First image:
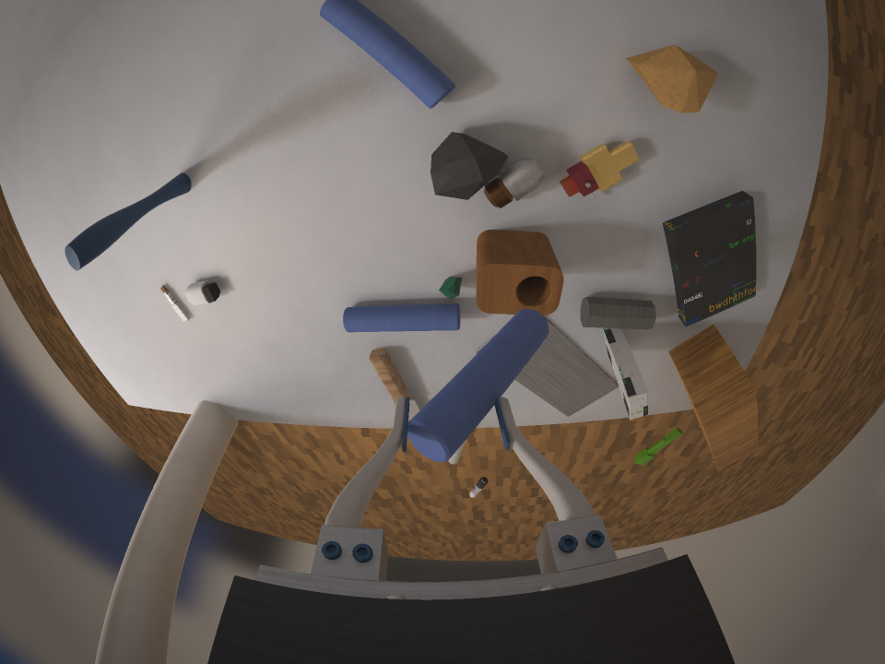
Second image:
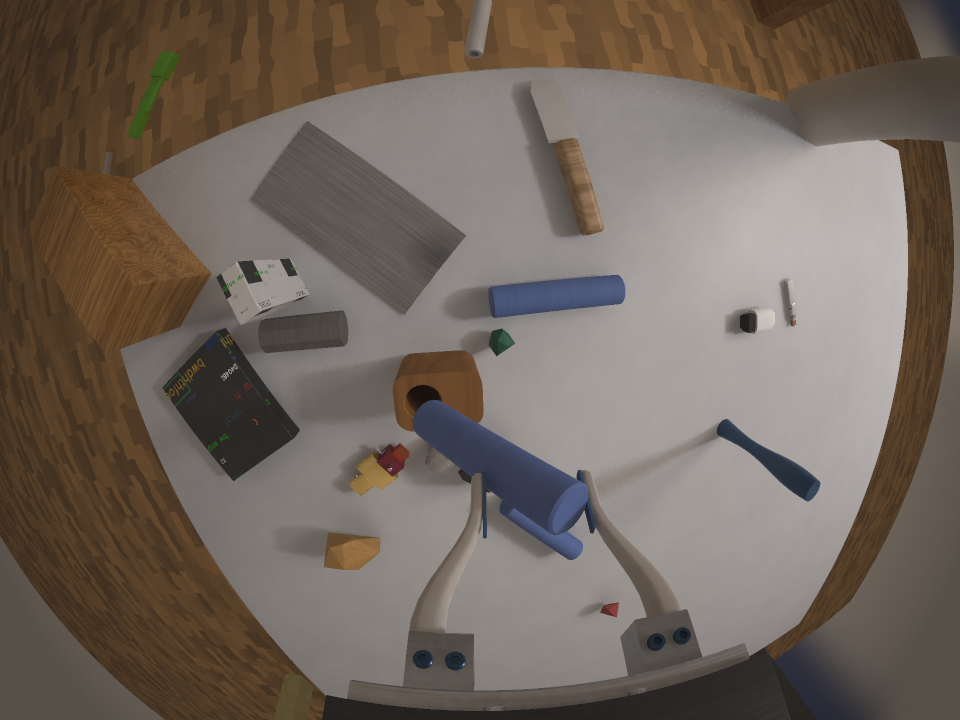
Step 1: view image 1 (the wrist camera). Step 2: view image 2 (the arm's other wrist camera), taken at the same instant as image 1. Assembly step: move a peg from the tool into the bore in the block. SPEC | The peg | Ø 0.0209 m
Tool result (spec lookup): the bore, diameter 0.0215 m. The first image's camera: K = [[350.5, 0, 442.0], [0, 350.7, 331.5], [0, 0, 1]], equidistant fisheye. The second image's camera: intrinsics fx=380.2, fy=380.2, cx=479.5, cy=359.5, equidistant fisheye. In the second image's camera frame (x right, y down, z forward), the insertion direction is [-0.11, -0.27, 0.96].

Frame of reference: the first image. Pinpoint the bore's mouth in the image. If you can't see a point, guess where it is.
(534, 291)

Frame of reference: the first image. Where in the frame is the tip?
(531, 324)

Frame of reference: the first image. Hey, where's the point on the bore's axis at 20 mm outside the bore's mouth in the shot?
(538, 311)

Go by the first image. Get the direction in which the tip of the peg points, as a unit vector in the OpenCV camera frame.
[0.59, -0.49, 0.64]

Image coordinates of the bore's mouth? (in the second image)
(423, 402)

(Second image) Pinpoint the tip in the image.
(429, 418)

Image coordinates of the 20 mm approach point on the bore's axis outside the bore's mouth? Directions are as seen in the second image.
(421, 416)

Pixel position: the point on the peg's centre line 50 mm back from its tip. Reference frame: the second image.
(492, 460)

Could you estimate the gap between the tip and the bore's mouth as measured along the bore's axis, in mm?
29 mm

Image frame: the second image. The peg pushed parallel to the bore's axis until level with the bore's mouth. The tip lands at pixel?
(430, 398)

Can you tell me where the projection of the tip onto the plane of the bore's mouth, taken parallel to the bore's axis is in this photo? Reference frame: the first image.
(526, 295)

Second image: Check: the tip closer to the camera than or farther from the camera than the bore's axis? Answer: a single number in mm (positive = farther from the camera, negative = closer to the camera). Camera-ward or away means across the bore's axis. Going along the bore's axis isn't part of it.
-3

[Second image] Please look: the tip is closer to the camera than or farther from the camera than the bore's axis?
Closer

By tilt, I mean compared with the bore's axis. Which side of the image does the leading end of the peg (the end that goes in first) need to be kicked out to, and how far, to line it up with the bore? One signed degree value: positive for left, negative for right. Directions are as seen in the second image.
-32°
